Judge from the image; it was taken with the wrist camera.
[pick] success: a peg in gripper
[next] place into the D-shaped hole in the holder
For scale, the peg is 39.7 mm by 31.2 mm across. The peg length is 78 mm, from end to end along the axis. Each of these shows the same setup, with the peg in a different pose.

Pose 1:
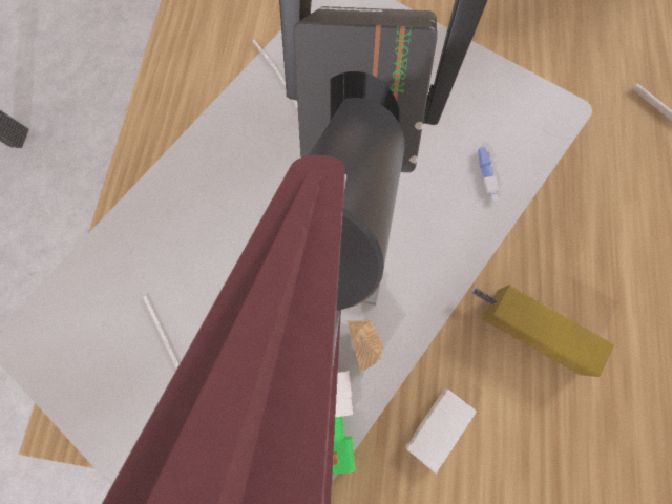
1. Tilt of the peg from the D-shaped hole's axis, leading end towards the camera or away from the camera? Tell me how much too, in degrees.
Away, 1°
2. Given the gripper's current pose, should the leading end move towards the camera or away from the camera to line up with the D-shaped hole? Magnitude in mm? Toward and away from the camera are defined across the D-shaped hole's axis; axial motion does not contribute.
Towards, 3.2 mm
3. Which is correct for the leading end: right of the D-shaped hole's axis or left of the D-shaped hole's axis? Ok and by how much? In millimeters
Right, 5.2 mm
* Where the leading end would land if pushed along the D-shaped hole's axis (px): (363, 129)

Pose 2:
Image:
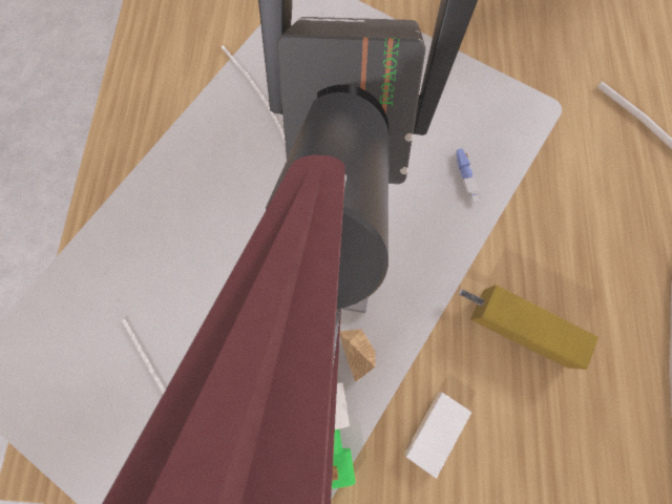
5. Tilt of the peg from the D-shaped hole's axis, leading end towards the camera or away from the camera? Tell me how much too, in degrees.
0°
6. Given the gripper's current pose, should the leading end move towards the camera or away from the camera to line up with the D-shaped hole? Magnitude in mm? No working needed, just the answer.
0.0 mm
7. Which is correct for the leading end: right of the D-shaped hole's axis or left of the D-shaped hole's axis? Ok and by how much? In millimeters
0.0 mm
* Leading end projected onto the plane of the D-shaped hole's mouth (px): (343, 132)

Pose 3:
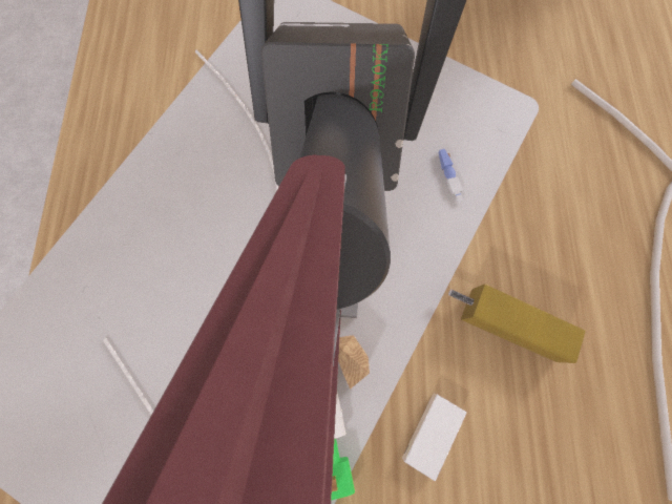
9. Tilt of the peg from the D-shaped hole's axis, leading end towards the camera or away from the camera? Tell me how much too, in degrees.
Away, 1°
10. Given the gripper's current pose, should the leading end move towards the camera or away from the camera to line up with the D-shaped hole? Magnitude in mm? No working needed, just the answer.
0.0 mm
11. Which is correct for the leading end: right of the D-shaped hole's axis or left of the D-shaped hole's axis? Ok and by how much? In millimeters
Right, 0.1 mm
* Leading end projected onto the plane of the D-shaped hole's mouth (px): (332, 140)
